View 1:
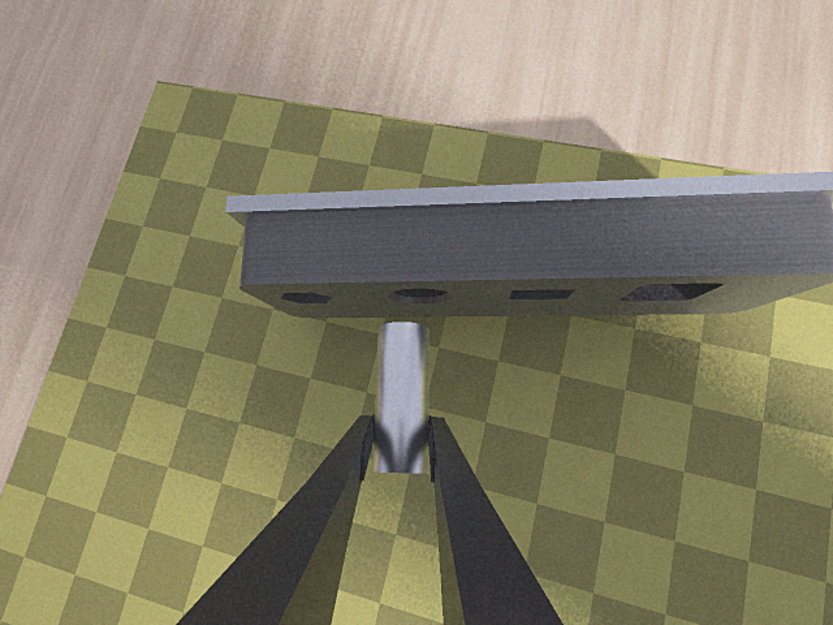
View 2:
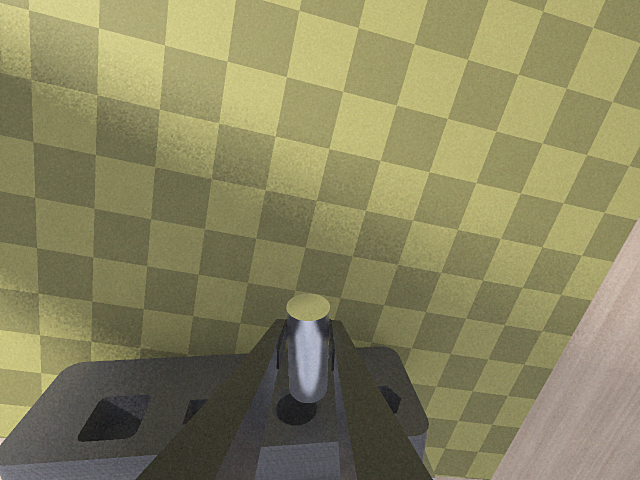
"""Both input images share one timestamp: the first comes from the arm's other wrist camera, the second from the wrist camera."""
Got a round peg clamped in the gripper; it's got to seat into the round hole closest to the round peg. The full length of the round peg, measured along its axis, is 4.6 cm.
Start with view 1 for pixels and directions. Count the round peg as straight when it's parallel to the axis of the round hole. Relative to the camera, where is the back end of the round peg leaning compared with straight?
Toward the camera

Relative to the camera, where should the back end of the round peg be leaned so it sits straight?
Away from the camera

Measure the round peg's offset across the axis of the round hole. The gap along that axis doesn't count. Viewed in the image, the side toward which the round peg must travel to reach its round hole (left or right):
Right

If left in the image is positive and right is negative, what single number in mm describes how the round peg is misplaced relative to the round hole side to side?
+6 mm
